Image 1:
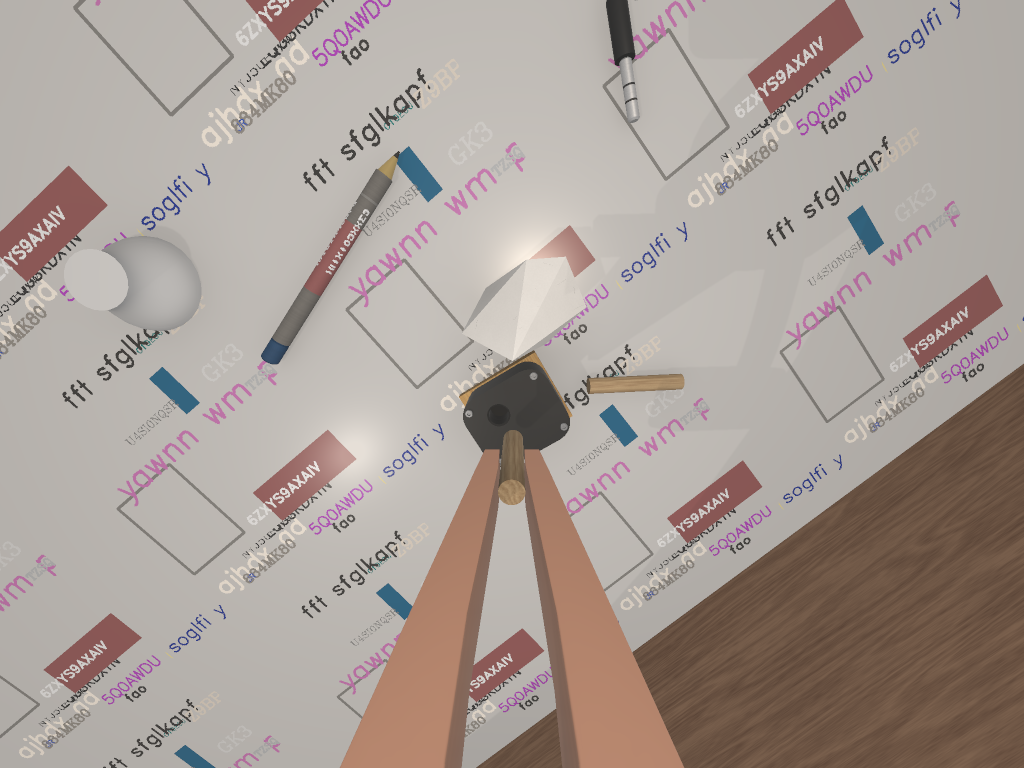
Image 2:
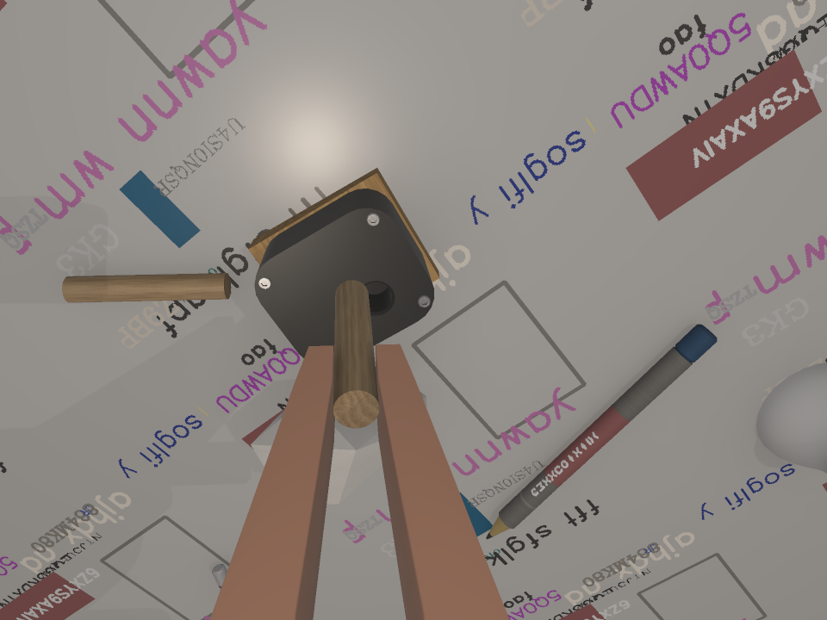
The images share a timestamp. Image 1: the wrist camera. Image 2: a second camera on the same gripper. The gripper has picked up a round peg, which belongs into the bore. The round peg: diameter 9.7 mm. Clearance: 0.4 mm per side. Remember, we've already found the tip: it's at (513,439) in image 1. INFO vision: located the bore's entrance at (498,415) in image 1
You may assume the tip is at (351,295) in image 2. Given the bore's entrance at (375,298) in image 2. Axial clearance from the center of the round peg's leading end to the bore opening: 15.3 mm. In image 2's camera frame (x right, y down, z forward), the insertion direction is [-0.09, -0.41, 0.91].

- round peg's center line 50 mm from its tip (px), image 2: (355,389)
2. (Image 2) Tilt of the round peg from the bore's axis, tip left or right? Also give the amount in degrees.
left, 0.6°
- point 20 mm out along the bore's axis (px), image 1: (497,427)
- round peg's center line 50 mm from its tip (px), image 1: (511,482)
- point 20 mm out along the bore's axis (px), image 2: (378,325)
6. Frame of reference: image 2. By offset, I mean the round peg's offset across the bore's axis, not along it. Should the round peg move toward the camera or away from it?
away
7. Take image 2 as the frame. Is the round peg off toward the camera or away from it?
toward
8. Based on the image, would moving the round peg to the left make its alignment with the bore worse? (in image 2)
Yes
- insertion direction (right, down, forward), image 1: [0.00, -0.22, 0.98]
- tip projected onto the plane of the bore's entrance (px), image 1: (513,429)
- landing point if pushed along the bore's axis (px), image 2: (351,276)
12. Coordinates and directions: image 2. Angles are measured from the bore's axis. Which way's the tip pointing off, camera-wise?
Toward the camera.
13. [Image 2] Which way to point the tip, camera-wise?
Away from the camera.
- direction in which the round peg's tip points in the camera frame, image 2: [-0.11, -0.44, 0.89]
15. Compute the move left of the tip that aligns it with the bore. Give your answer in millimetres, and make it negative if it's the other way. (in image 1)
8
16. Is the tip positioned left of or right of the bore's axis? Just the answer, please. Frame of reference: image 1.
right
